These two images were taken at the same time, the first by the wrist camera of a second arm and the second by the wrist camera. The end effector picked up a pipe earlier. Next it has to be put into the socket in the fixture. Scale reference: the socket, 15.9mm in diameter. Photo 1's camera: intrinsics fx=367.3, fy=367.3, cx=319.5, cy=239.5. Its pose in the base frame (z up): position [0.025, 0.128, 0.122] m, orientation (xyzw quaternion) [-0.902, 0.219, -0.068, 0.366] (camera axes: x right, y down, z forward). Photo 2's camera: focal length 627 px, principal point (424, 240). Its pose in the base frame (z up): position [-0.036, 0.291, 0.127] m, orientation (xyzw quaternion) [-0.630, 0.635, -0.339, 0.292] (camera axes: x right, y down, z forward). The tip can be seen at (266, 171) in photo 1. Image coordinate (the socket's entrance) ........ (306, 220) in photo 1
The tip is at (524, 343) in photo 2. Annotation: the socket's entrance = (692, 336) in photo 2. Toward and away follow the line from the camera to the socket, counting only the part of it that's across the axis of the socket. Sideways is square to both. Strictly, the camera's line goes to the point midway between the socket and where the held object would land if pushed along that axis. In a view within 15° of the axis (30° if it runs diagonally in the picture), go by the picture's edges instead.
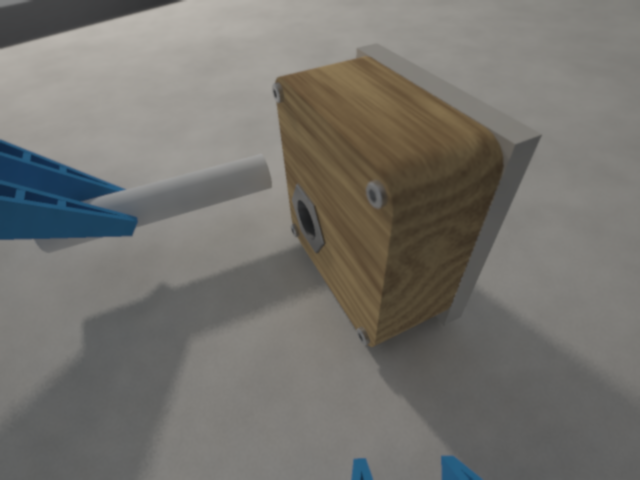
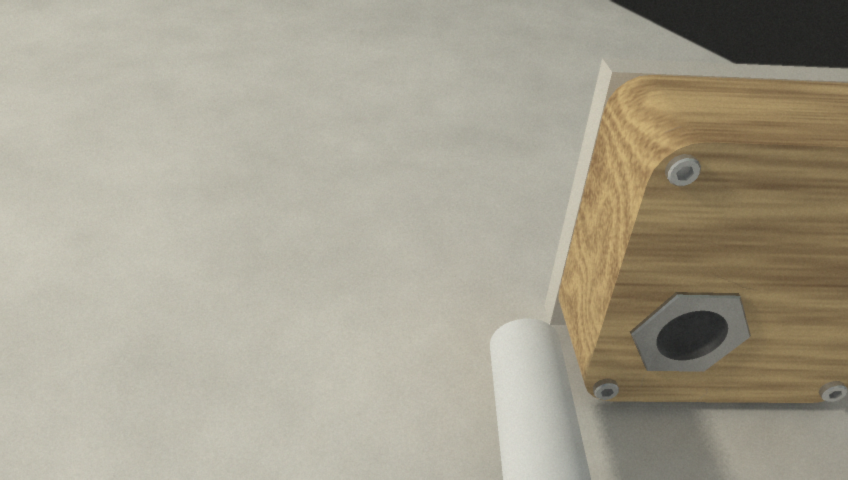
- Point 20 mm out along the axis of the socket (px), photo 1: (255, 238)
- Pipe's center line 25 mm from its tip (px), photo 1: (209, 187)
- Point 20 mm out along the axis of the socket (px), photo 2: (729, 409)
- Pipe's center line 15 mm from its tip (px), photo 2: (533, 398)
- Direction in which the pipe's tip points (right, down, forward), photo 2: [0.01, -0.60, 0.80]
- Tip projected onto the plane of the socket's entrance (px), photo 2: (523, 338)
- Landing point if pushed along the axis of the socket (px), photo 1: (269, 170)
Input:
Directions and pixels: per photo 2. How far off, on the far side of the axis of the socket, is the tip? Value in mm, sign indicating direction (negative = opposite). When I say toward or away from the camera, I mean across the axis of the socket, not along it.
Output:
-16.1
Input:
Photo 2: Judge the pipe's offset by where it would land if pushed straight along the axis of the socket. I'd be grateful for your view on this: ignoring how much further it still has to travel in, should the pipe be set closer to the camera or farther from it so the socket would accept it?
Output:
farther
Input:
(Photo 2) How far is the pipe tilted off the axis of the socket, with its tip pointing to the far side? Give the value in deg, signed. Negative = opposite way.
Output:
1
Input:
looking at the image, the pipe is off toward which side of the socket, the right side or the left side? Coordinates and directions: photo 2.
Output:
the left side
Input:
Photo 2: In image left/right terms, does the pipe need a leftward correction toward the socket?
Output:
No
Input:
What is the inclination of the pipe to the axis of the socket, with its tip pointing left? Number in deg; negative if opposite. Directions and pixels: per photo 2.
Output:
-2
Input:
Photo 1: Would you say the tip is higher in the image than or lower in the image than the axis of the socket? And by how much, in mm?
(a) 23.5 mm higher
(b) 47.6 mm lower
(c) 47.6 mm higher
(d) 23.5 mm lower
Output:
a
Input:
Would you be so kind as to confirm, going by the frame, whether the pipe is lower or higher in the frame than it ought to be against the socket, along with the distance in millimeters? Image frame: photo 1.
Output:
Higher, 23.5 mm
